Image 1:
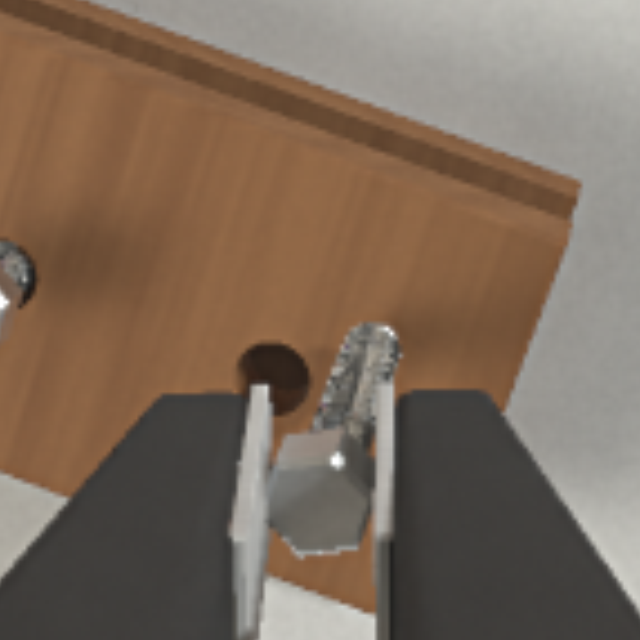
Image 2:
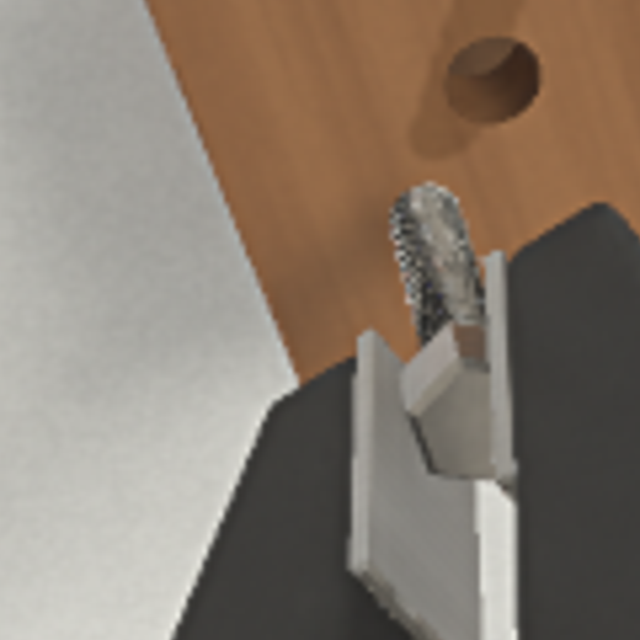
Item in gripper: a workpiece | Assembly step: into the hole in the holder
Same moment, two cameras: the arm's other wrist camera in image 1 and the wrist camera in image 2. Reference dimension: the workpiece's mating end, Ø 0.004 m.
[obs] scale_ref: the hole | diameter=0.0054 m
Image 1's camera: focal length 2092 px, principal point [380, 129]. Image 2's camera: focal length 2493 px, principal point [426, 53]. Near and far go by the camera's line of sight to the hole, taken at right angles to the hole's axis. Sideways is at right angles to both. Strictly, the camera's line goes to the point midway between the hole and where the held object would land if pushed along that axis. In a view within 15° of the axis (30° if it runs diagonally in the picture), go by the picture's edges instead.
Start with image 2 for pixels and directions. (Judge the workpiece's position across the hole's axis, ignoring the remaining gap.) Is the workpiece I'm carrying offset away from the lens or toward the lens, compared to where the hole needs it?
It's offset away from the lens.
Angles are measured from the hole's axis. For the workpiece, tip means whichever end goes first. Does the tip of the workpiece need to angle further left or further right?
Further left
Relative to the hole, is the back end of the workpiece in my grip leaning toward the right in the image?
No
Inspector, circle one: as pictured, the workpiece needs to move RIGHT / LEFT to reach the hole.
Right
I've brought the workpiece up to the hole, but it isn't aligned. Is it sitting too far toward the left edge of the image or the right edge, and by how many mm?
The left edge, 6.2 mm
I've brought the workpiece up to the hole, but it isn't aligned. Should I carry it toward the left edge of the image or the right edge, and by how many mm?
The right edge, 6.2 mm
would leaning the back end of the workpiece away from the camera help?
yes
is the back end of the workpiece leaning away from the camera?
no
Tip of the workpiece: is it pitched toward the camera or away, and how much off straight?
Away, 7°
